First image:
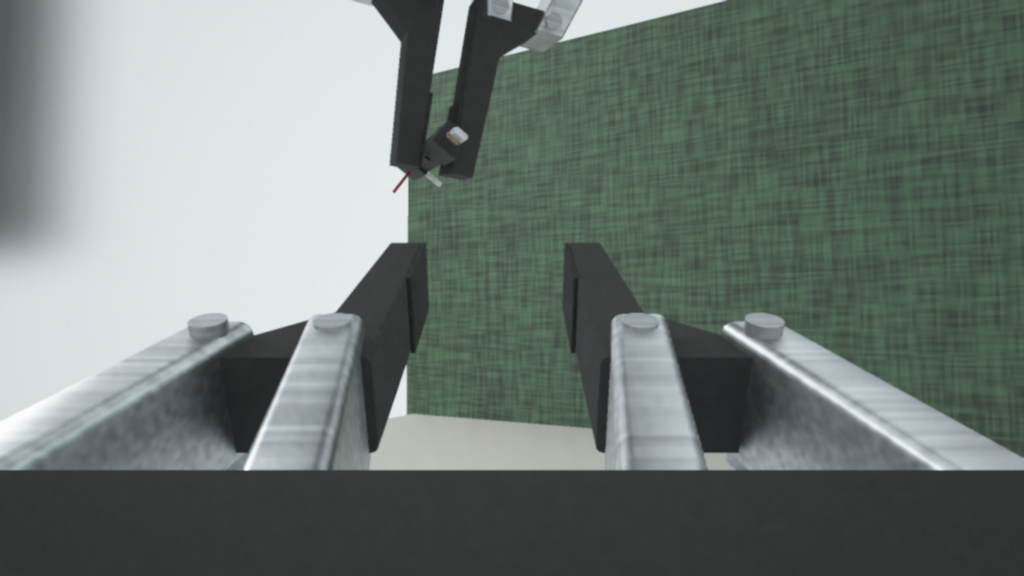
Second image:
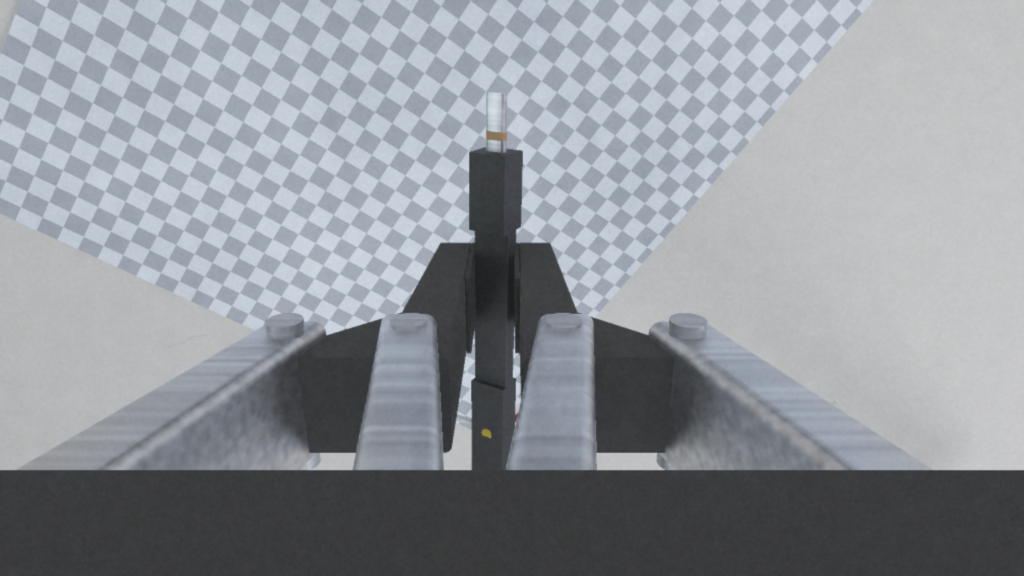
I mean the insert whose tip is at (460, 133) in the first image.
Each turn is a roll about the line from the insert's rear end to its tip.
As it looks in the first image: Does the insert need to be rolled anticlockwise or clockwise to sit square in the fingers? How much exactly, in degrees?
Anticlockwise, 29 deg
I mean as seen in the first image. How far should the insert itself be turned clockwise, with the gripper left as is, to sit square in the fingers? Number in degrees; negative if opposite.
-29
